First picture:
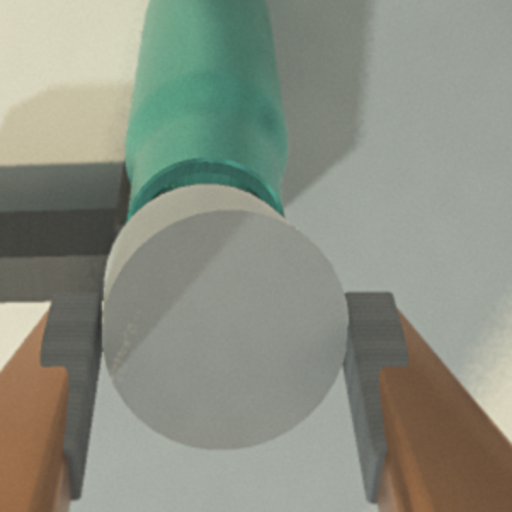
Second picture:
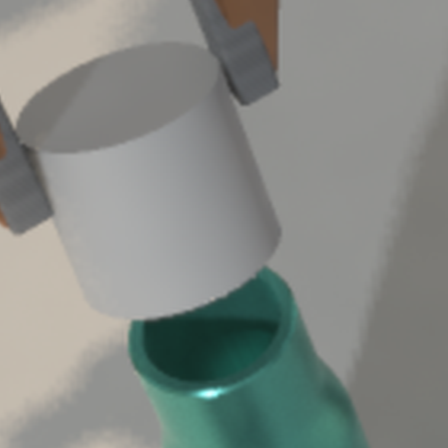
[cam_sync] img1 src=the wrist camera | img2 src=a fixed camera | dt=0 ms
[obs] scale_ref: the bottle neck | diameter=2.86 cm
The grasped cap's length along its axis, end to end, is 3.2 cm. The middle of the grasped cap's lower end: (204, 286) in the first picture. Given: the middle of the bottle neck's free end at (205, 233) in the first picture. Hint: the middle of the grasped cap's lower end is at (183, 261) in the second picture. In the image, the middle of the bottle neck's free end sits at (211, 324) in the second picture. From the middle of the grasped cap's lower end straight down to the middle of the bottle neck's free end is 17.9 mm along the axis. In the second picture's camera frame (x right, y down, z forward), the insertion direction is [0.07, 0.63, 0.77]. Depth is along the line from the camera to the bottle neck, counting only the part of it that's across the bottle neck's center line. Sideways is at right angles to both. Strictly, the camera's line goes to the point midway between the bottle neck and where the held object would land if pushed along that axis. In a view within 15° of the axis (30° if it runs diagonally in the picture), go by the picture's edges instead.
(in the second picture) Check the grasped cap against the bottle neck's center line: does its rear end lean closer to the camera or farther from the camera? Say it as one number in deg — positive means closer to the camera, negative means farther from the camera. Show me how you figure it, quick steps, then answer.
If it were straight, the grasped cap would be seen about 40° from end-on
It's seen about 62° from end-on
Its rear end leans 62 - 40 = 22° farther from the camera, so its leading end points closer to the camera
Final answer: -22
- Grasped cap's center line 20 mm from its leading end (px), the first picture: (216, 314)
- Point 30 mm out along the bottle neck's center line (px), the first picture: (204, 328)
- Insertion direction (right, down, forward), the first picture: [0.06, -0.65, 0.76]
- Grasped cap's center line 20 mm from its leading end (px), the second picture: (142, 159)
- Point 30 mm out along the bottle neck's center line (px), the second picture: (164, 216)
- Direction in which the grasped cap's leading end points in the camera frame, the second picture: [0.20, 0.84, 0.50]
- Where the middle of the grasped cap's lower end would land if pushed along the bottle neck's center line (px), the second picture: (210, 324)
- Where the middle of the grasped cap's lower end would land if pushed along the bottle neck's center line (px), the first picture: (204, 232)
